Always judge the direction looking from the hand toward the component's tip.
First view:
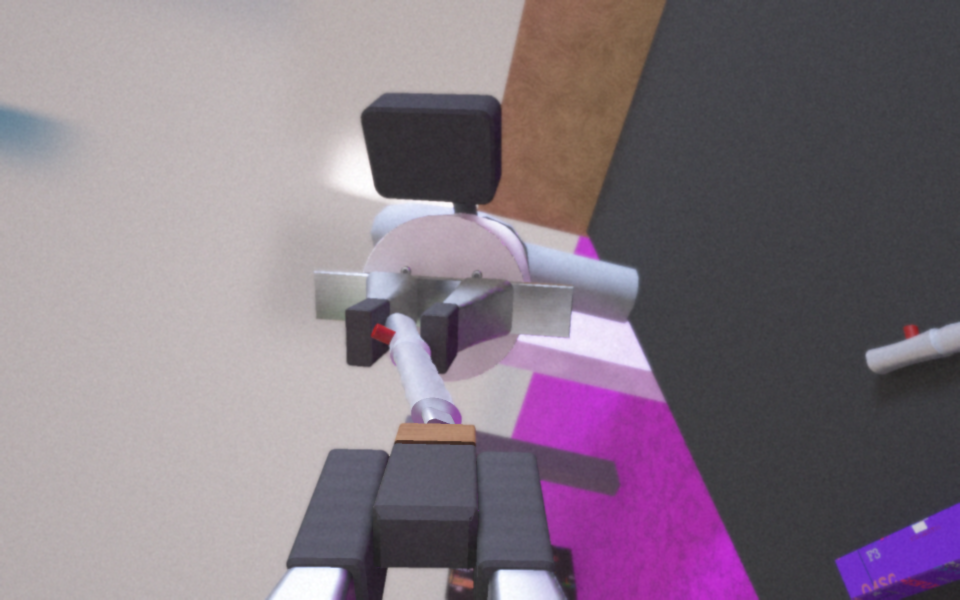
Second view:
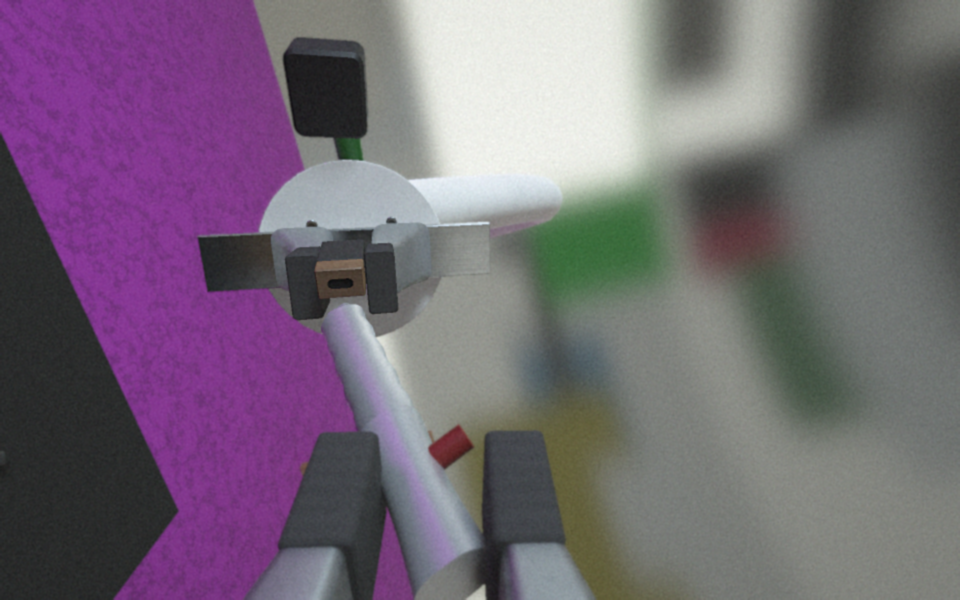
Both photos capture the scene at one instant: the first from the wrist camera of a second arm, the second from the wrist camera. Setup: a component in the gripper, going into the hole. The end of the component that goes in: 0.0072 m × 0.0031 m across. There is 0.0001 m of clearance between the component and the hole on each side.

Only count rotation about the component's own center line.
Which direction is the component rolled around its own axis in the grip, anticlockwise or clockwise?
Anticlockwise
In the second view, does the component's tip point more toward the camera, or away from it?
Away
